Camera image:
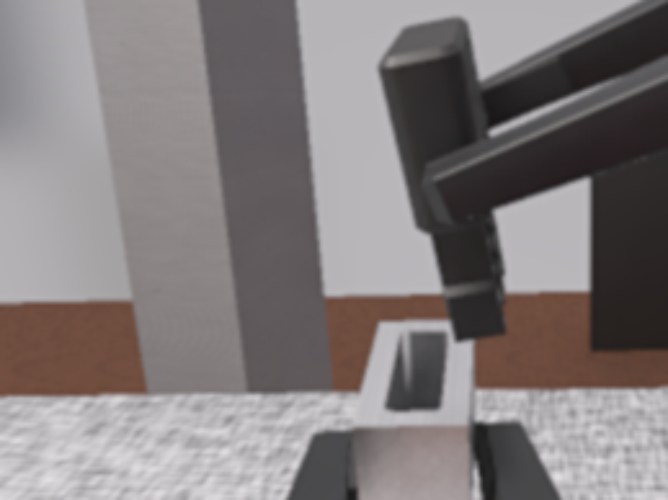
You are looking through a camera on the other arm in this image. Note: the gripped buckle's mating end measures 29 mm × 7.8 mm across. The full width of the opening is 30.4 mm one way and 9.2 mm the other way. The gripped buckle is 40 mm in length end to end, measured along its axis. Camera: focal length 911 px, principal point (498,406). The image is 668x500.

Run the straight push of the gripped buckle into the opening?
No. Tilt the gripped buckle's rear end 10° right, pivoting on its leading end. Shift the gripped buckle 10.7 mm left and 7.6 mm away from the camera. Then push it straight in.
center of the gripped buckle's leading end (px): (481,303)
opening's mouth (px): (419,367)
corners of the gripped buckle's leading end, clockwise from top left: (460,277), (505,269), (507,334), (454,343)
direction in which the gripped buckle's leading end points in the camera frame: [0.18, 0.86, 0.48]
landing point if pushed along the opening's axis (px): (483,386)
